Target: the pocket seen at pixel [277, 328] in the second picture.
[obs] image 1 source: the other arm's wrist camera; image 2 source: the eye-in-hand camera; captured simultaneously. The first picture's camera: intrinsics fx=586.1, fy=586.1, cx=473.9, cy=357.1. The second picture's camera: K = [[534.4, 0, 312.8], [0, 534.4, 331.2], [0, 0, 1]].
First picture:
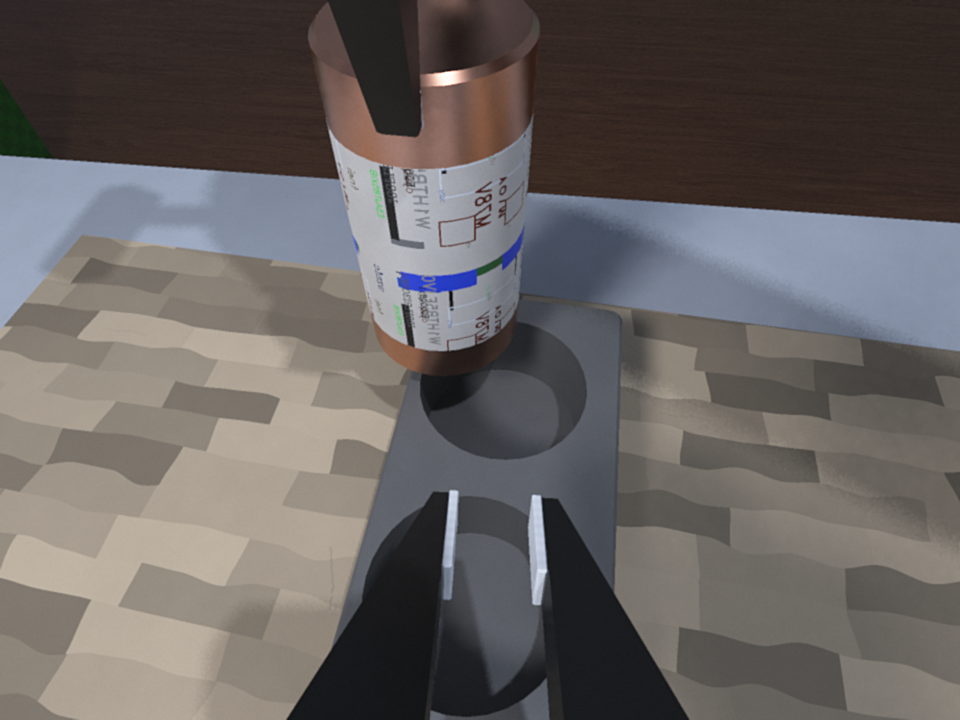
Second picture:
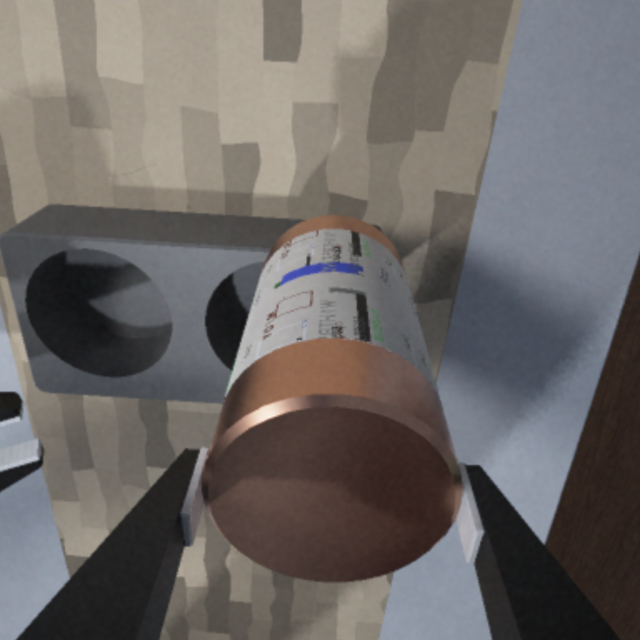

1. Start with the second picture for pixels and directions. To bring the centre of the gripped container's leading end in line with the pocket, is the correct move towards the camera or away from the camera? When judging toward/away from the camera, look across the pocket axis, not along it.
away
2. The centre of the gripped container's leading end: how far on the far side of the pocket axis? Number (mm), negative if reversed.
-31
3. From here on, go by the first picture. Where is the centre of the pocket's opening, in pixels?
(503, 384)
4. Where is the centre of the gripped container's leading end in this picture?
(445, 320)
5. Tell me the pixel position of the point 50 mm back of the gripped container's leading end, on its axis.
(439, 235)
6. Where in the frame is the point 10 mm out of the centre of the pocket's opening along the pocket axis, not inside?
(503, 370)
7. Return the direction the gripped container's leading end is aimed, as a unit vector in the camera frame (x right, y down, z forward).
[0.01, 0.59, 0.80]
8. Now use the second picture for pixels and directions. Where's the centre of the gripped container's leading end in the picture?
(333, 282)
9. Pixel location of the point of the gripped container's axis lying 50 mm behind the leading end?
(332, 339)
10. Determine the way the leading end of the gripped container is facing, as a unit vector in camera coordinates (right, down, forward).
[0.04, -0.50, 0.87]
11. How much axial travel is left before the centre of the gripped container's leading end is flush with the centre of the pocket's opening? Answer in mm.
8 mm
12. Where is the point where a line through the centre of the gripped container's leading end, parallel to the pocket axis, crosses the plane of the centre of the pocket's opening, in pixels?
(333, 275)
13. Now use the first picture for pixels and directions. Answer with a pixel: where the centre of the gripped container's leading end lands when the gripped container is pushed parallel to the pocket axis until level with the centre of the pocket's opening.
(446, 330)
